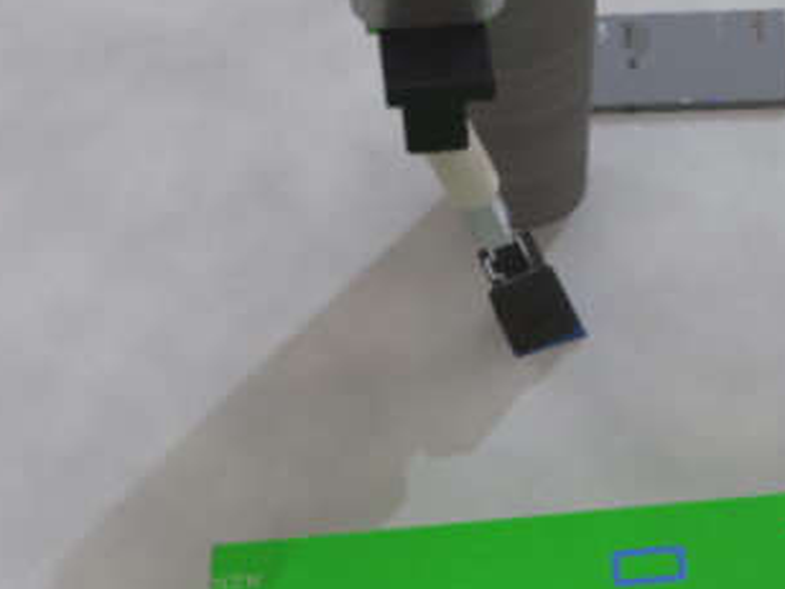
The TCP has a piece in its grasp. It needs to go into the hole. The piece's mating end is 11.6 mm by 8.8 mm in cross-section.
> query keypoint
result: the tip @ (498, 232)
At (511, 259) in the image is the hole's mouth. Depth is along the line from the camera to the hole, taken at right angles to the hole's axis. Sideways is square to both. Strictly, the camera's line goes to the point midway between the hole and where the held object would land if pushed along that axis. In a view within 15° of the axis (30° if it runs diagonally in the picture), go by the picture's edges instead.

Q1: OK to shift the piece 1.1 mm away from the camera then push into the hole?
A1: No. That move goes the wrong way. Tilt the piece's back end 3.7° right and 4.5° towards the camera, pivoting on its tip. Roll it 12.4° counterclockwise, as seen from its back end. Shift the piece 1.1 mm towards the camera. Then guide it straight in.
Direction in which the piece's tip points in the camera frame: [0.27, 0.58, 0.77]
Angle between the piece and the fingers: 19.4°
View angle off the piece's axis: 50.5°
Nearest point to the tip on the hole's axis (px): (500, 234)
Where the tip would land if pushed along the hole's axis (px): (509, 257)
